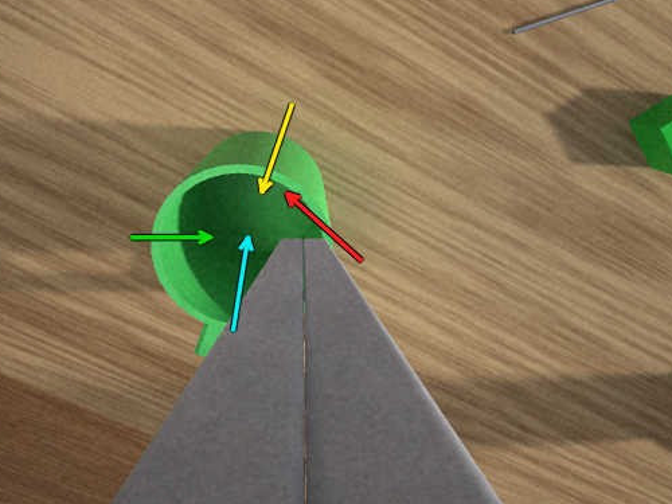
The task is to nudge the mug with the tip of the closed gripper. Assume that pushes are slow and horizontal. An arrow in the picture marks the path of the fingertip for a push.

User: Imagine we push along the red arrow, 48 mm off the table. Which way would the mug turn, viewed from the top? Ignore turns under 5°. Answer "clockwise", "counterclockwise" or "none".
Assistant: counterclockwise
